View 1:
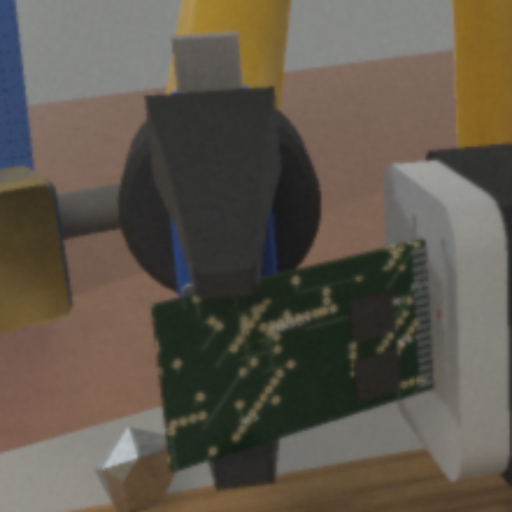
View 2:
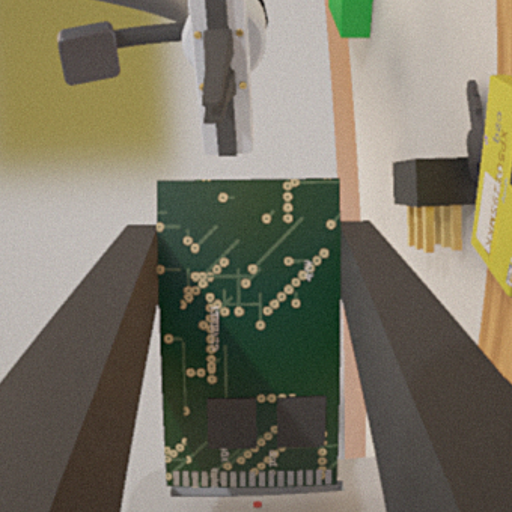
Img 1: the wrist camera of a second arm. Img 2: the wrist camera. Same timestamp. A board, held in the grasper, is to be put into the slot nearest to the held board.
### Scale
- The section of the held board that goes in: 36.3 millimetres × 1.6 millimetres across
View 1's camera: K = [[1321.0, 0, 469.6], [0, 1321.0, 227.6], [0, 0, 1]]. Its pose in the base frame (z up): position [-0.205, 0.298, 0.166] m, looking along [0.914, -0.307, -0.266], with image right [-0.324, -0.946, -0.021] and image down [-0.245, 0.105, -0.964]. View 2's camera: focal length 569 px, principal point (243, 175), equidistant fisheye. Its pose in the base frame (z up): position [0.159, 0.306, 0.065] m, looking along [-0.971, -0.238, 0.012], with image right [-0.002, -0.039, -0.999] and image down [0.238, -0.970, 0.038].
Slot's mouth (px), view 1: (445, 319)
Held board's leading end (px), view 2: (251, 486)
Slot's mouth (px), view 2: (257, 490)
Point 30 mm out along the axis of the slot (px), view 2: (252, 382)
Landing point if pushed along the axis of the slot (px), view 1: (443, 312)
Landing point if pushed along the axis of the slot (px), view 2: (252, 497)
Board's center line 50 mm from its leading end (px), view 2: (249, 256)
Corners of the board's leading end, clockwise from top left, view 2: (167, 483), (336, 481), (337, 485), (166, 486)
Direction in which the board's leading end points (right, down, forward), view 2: [0.01, 1.00, -0.06]
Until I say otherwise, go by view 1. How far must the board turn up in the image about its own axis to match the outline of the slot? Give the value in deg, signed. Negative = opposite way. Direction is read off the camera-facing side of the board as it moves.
0.2
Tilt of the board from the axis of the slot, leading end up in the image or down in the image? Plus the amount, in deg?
Up, 7.1°
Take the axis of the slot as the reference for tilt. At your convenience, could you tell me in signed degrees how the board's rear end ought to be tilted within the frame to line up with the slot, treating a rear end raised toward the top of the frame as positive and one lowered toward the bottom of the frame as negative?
+7.1°
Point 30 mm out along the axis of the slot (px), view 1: (317, 337)
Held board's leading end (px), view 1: (428, 314)
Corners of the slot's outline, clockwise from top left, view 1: (441, 237), (446, 241), (450, 400), (445, 394)
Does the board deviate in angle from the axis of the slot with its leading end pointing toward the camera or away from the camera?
Away
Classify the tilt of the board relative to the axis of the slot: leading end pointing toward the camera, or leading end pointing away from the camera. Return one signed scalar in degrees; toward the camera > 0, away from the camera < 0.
-15.7
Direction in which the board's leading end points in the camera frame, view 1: [0.81, -0.20, 0.56]
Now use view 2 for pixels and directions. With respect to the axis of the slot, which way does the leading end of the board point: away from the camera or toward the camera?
Toward
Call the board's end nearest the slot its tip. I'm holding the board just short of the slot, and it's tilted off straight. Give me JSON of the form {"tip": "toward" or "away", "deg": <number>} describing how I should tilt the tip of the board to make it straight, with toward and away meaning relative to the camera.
{"tip": "away", "deg": 17.2}
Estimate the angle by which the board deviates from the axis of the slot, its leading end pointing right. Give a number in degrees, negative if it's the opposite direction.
-1.6
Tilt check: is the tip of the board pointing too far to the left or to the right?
left
